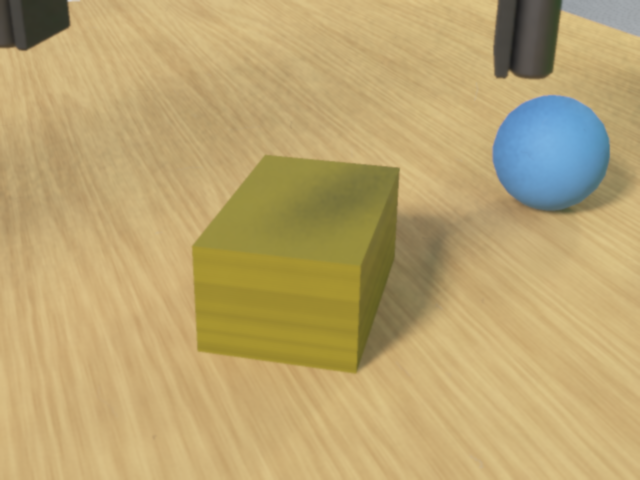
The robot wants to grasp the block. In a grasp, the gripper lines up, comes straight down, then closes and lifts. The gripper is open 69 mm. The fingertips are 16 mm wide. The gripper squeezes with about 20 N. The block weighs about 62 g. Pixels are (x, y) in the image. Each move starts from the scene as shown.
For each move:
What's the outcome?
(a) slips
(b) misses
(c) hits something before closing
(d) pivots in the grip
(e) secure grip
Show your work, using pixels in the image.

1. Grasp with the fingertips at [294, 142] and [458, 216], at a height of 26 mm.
Way in: clear.
The fingers overlap it by 3 mm from their tips.
They meet a corner or a slope.
That's too steep for friction to hold.
Answer: a

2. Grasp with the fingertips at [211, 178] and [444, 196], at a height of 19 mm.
Way in: clear.
The fingers overlap it by 9 mm from their tips.
Width at the pads: 38 mm
Once gripped, the pads press on it head-on.
Weight: about 62 g
Center of mass: [305, 252], 29 mm horizontally from the middle of where it's gripped
The pads can hold that.
Answer: e
